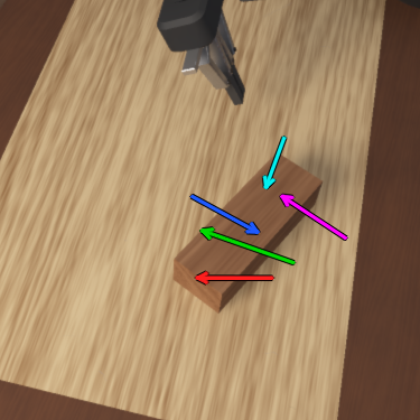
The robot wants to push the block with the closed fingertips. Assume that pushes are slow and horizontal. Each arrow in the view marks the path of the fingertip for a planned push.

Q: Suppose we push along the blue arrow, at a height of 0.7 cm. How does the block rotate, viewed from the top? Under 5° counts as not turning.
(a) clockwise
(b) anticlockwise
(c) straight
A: a
